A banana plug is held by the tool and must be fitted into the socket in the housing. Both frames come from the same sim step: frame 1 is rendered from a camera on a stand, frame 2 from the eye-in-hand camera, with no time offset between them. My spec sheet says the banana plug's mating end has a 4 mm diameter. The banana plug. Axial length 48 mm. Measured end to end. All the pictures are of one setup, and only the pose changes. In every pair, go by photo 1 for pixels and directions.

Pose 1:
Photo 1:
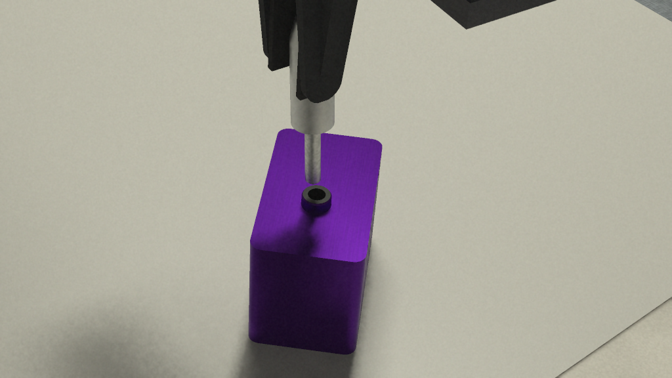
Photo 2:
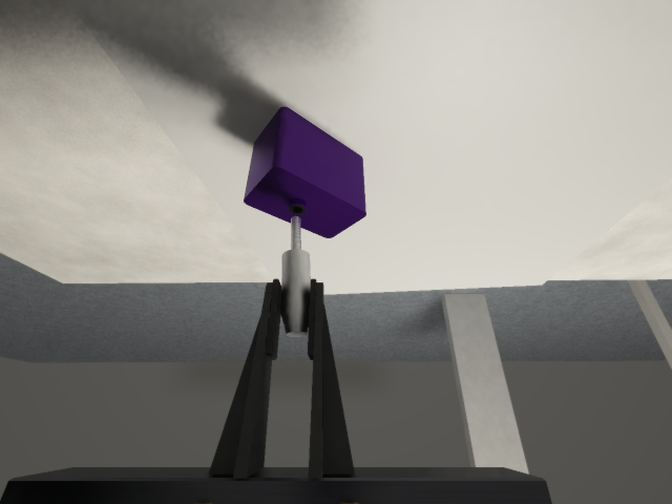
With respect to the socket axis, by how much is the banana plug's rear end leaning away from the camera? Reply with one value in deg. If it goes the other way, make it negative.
3

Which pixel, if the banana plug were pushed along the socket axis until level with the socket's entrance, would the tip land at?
[312, 196]

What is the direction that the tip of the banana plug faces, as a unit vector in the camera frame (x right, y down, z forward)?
[-0.01, 0.78, 0.62]

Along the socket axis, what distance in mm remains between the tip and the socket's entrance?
5 mm

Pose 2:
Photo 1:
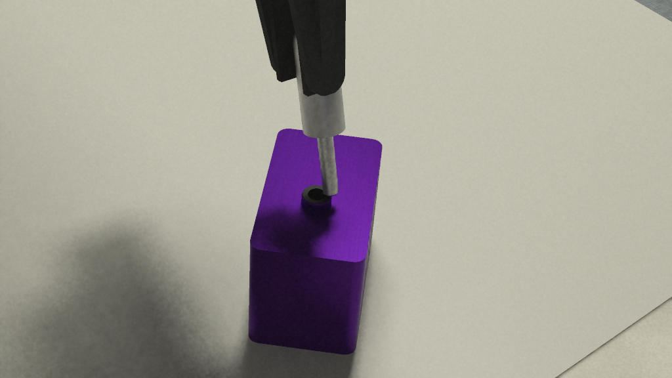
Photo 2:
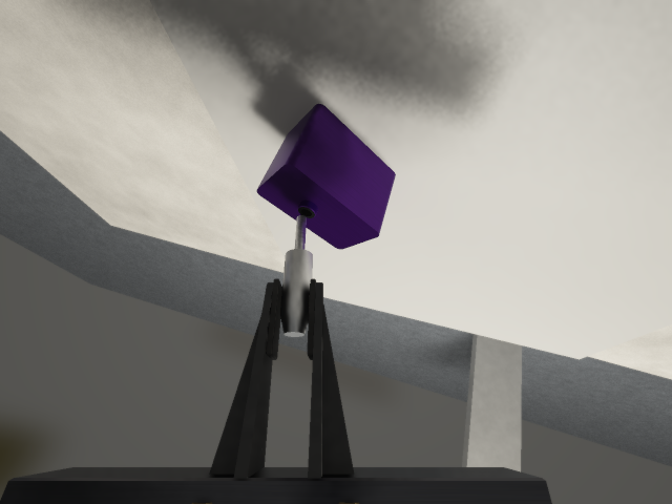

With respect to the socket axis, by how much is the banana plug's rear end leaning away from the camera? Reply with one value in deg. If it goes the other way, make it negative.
14

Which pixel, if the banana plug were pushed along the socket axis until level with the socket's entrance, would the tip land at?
[331, 195]

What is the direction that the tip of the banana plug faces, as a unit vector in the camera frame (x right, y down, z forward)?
[0.09, 0.89, 0.45]

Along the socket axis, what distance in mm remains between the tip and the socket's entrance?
1 mm

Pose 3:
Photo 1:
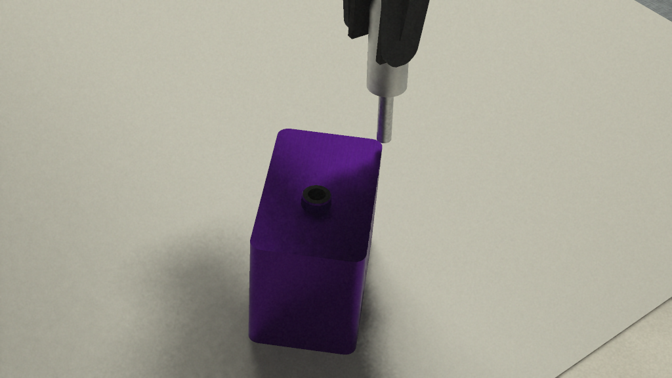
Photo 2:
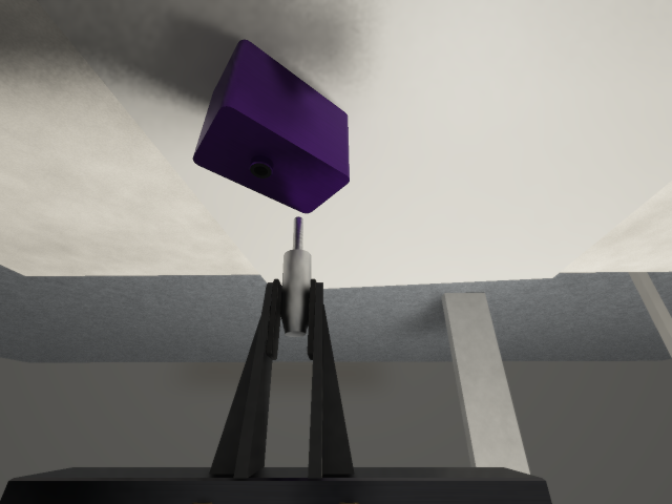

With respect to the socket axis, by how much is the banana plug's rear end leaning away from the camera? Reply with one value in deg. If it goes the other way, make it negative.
1

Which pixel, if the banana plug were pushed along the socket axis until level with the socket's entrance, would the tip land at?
[383, 140]

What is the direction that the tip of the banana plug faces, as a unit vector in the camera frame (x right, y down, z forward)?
[-0.01, 0.76, 0.65]

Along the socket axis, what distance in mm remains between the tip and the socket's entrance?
0 mm

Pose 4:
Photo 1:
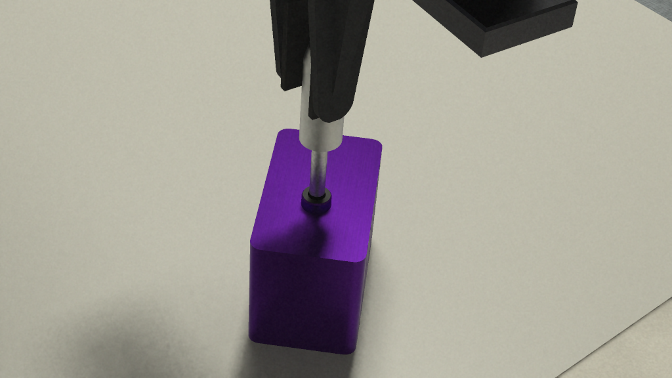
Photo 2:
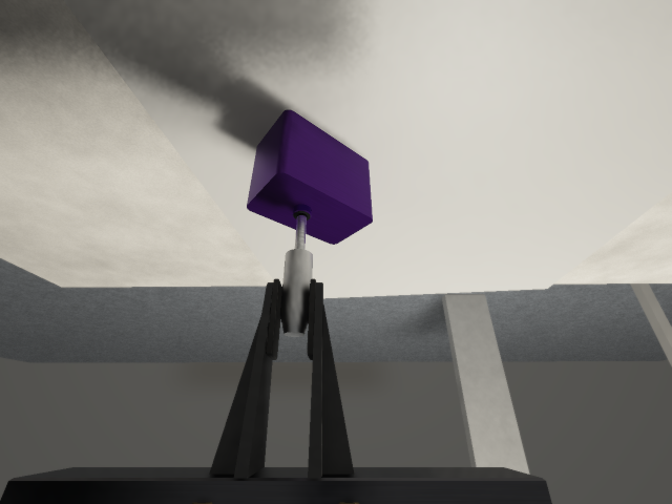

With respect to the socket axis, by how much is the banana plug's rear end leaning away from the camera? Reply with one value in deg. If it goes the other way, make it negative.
0

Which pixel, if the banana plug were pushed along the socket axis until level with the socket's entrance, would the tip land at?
[316, 194]

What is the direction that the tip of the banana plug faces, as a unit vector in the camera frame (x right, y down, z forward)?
[-0.06, 0.75, 0.66]

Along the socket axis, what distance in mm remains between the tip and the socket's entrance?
0 mm

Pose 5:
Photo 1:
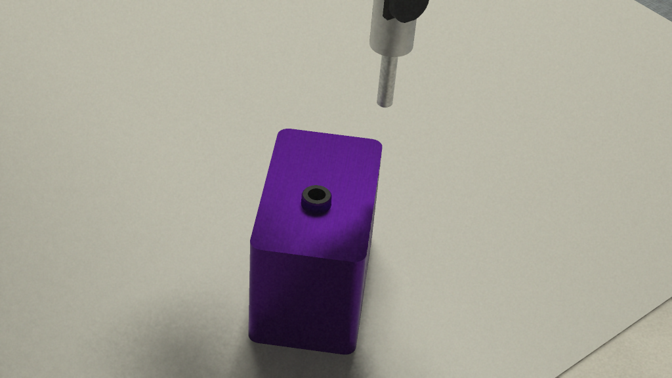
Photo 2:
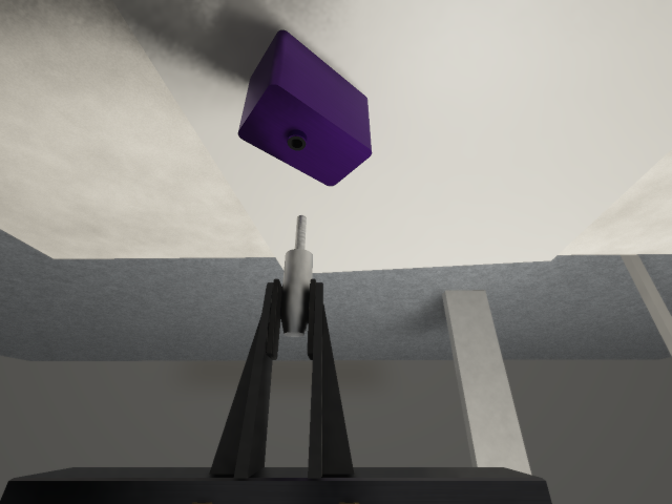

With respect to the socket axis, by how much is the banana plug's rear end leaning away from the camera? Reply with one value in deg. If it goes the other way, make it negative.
0

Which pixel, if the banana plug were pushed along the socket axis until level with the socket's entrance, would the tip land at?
[377, 168]

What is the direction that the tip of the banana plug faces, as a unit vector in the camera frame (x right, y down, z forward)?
[-0.06, 0.75, 0.66]

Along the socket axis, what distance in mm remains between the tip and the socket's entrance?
21 mm

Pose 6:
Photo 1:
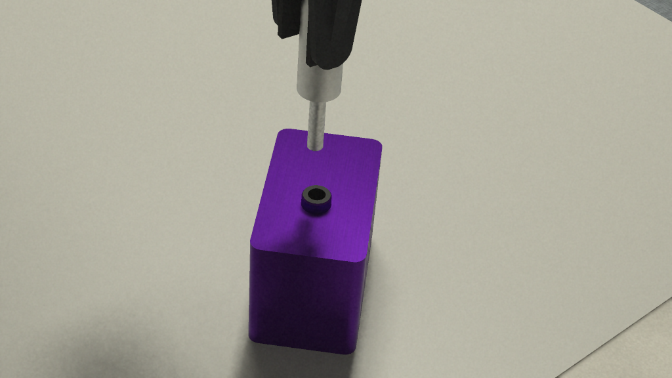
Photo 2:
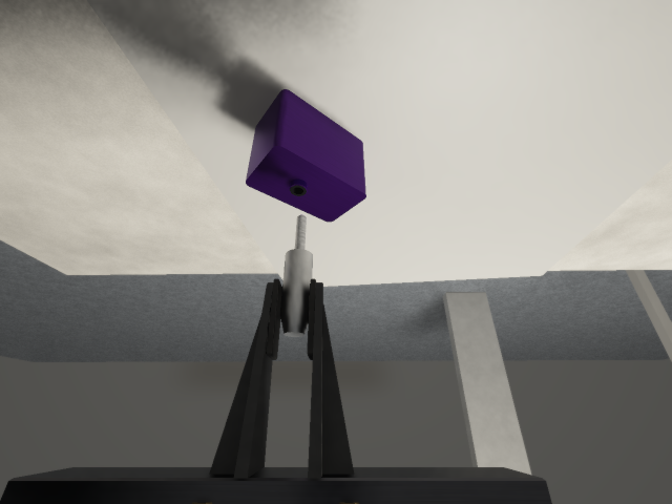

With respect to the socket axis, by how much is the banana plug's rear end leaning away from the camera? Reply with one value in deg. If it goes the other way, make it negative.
0

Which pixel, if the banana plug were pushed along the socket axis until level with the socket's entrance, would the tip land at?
[312, 189]

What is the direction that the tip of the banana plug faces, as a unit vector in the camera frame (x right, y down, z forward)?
[-0.06, 0.75, 0.66]

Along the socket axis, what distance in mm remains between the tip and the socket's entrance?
14 mm
